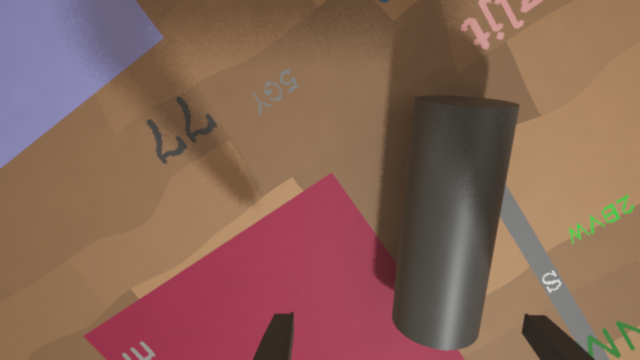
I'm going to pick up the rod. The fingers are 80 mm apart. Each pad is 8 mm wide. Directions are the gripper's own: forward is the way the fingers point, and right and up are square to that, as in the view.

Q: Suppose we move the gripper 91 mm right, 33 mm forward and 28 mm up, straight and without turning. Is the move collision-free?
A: No.
